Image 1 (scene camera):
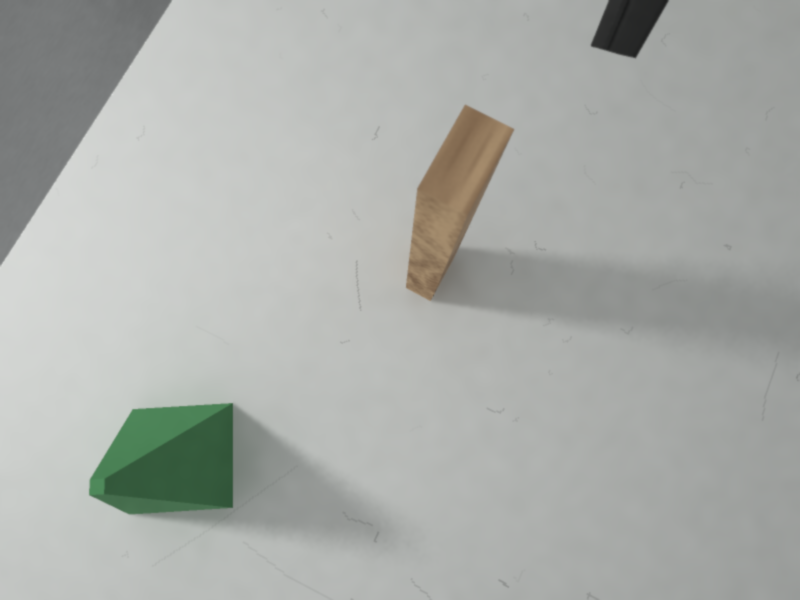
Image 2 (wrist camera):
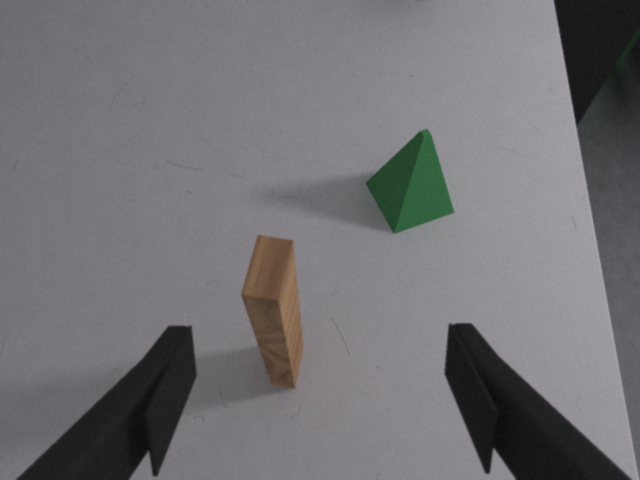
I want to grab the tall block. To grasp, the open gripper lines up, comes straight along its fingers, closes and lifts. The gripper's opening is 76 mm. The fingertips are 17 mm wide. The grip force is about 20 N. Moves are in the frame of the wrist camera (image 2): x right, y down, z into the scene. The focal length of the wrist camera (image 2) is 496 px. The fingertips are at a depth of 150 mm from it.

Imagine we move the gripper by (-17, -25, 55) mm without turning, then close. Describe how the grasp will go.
It's held firmly, and lifts cleanly.

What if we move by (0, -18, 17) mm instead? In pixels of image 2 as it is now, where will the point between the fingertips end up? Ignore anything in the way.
(320, 283)

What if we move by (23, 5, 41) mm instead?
(380, 339)

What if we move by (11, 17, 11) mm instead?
(354, 393)

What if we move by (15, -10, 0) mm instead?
(370, 317)
